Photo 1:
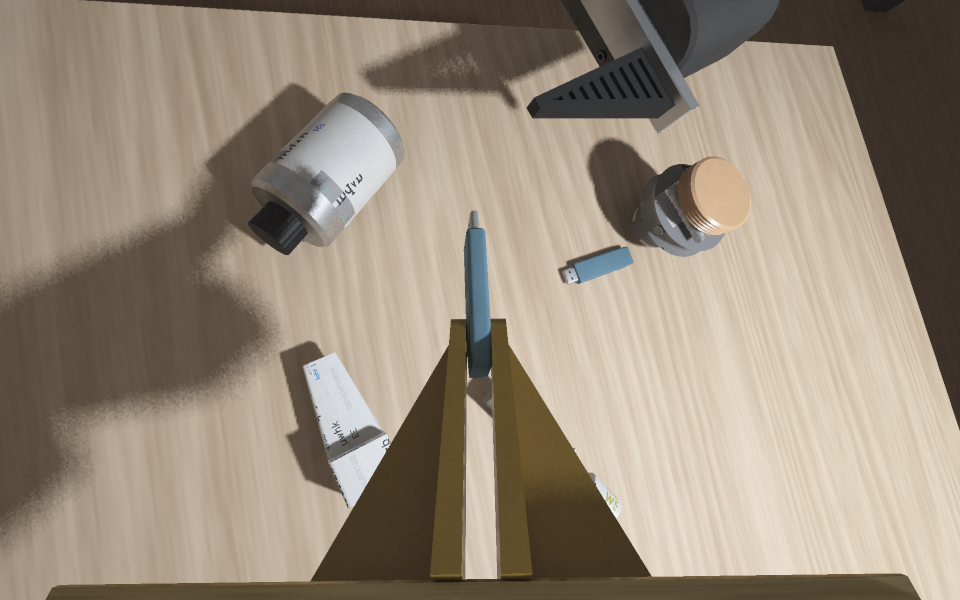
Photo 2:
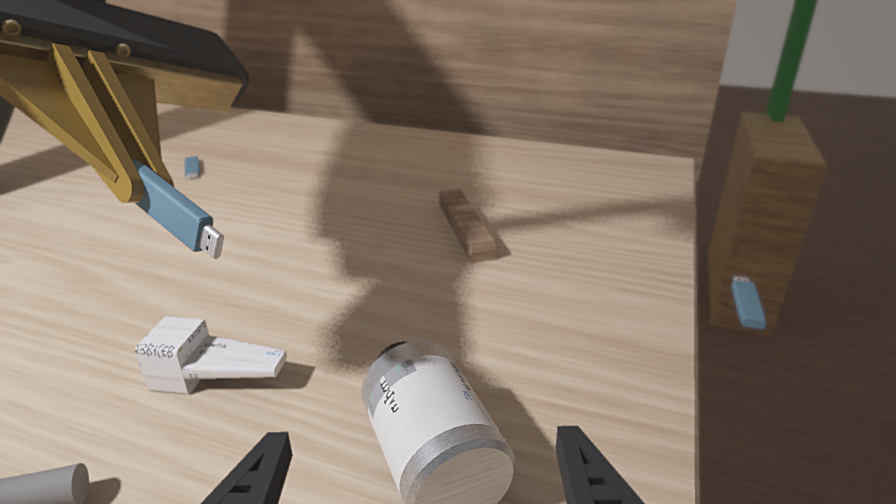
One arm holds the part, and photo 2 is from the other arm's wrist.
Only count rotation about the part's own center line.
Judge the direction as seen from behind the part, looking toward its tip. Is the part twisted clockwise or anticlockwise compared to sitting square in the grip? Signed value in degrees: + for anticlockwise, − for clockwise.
-6
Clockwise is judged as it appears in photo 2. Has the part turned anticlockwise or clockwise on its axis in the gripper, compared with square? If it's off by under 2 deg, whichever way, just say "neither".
anticlockwise
